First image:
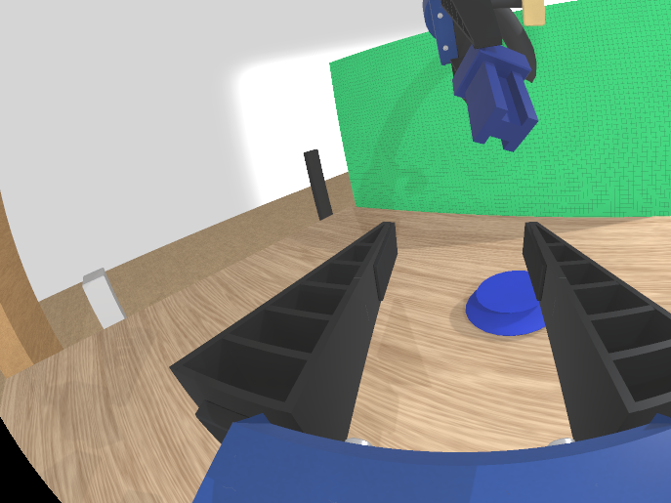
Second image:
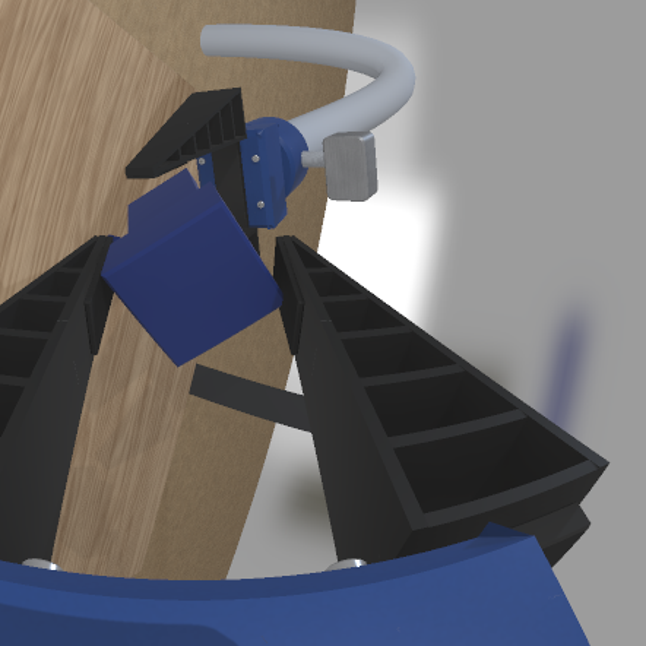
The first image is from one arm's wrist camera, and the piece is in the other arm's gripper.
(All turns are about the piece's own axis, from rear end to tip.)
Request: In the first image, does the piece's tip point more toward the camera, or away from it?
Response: Toward

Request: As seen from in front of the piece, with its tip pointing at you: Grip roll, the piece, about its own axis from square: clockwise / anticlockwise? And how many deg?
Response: 32 degrees clockwise

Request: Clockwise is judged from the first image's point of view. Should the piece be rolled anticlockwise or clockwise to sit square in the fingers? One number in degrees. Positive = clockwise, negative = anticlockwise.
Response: -32

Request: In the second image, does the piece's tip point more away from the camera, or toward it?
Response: Away

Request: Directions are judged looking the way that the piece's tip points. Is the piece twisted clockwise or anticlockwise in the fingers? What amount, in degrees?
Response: 32 degrees anticlockwise
